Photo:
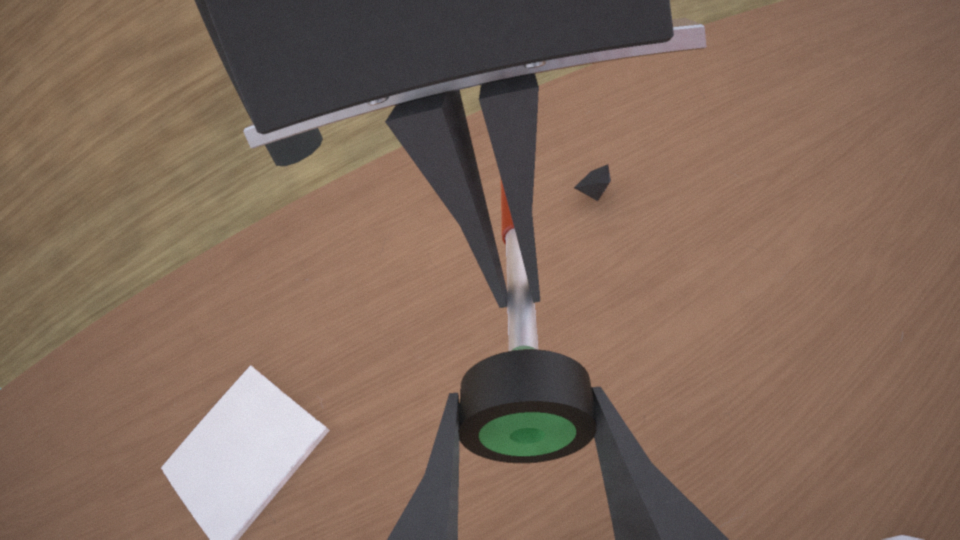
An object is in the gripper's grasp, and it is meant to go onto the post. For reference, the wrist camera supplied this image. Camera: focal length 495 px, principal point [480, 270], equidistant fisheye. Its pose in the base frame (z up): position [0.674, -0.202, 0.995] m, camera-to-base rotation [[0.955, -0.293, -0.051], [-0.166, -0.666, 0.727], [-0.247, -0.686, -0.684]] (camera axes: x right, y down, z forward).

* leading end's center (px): [525, 385]
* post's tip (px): [523, 355]
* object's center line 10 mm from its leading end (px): [526, 418]
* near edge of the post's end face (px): [523, 345]
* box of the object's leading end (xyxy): [461, 347, 589, 417]
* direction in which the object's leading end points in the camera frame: [0.02, -0.69, 0.72]
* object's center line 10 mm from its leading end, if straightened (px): [526, 417]
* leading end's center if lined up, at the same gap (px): [525, 385]
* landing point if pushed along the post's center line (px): [524, 355]
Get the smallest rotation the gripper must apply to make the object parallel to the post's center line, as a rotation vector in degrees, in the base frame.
[-5, 1, 1]
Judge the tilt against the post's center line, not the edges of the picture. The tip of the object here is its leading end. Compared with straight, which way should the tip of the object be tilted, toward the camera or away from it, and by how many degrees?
Away from the camera, 5°
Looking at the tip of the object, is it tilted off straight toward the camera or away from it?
Toward
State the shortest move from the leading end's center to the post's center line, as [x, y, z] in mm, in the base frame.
[0.0, 0.0, 0.1]
